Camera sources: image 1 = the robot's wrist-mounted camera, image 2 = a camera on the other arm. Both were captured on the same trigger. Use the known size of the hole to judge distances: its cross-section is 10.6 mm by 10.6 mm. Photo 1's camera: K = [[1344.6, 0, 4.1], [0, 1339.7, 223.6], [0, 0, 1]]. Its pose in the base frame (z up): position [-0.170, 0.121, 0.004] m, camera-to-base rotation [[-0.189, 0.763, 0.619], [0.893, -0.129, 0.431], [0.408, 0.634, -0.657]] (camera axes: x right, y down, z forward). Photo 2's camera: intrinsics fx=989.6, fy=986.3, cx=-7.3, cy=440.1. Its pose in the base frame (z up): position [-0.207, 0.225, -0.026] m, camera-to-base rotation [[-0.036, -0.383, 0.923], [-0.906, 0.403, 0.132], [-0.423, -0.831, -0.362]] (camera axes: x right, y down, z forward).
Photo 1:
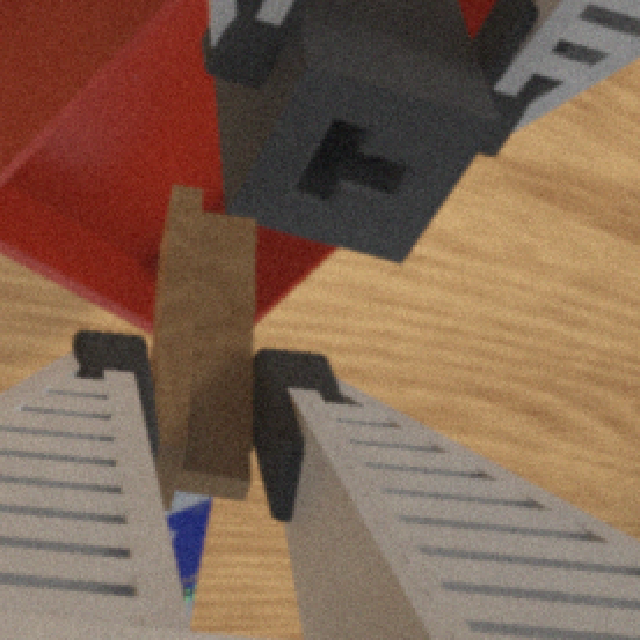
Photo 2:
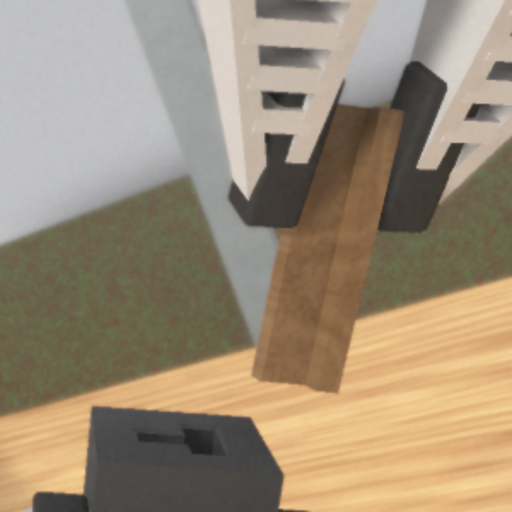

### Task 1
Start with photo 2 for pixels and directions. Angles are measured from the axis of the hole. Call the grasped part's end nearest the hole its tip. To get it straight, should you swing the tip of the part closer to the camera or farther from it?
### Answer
farther
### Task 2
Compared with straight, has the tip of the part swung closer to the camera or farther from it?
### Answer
closer
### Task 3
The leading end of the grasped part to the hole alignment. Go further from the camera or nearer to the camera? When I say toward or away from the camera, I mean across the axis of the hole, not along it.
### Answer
nearer
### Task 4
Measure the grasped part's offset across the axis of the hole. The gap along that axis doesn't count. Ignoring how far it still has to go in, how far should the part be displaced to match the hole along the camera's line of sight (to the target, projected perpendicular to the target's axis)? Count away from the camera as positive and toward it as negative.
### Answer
-10.4 mm
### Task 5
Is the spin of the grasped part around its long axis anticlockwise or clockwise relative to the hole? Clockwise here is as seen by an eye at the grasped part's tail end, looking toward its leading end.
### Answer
anticlockwise
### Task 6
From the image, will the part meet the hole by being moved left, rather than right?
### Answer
Yes
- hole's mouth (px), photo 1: (357, 170)
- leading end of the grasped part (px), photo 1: (209, 223)
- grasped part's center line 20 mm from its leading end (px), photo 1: (202, 360)
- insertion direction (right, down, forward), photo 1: [0.07, -0.65, 0.75]
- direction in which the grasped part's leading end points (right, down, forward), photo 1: [0.15, -0.67, 0.73]
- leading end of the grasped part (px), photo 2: (288, 381)
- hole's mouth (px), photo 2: (179, 437)
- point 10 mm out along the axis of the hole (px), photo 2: (189, 362)
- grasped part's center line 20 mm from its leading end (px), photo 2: (322, 229)
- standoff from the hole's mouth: 6.3 mm
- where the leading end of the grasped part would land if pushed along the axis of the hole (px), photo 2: (281, 426)
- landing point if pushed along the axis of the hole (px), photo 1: (207, 186)
